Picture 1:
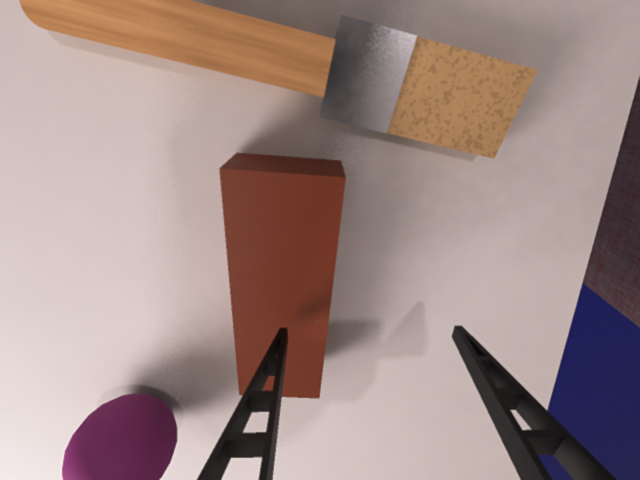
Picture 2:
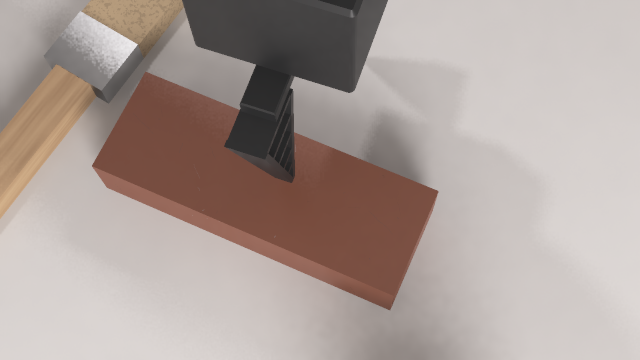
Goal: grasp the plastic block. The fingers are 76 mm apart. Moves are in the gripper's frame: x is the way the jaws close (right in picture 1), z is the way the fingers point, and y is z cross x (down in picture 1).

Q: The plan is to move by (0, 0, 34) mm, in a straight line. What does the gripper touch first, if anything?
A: The plastic block
